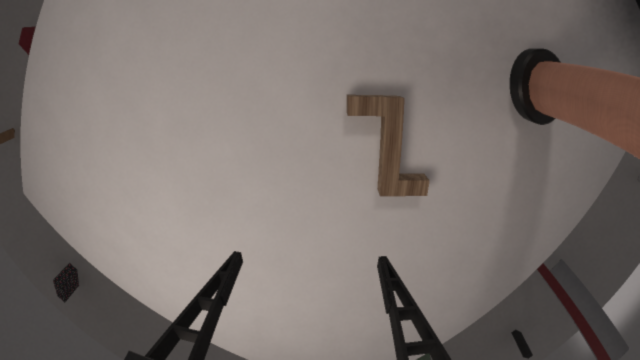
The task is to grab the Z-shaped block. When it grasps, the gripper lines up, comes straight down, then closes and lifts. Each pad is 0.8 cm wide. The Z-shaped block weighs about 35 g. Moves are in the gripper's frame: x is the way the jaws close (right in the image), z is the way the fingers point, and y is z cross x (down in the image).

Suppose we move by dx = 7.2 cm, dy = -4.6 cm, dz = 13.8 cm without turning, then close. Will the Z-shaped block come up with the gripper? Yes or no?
Yes

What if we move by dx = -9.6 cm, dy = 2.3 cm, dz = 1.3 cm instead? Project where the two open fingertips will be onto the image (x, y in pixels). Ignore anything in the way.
(142, 254) and (228, 267)

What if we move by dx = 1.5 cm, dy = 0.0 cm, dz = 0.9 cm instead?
(269, 249) and (399, 251)

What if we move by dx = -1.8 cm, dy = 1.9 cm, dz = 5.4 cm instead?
(243, 230) and (341, 233)

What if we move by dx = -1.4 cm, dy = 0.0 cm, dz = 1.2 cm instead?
(226, 242) and (351, 248)
